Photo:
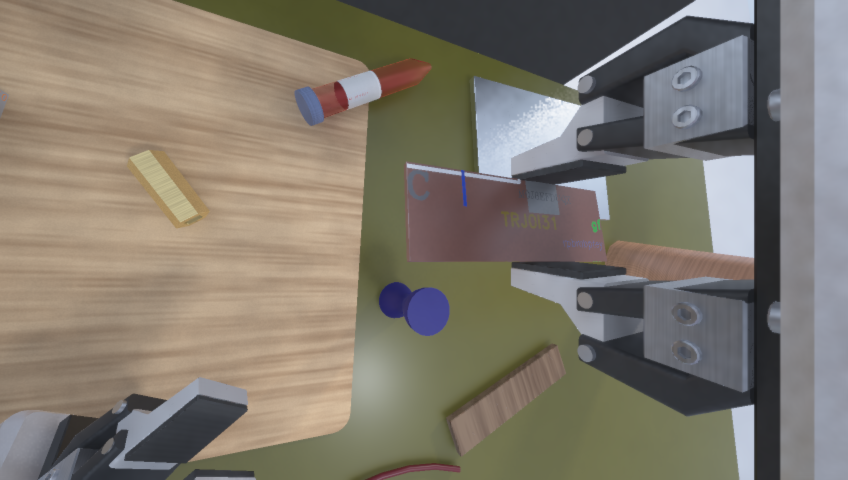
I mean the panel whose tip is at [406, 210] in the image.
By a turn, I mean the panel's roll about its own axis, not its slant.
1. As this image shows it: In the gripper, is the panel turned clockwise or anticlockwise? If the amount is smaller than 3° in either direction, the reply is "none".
Anticlockwise
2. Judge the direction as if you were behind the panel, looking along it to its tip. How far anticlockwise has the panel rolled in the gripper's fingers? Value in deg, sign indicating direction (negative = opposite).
-11
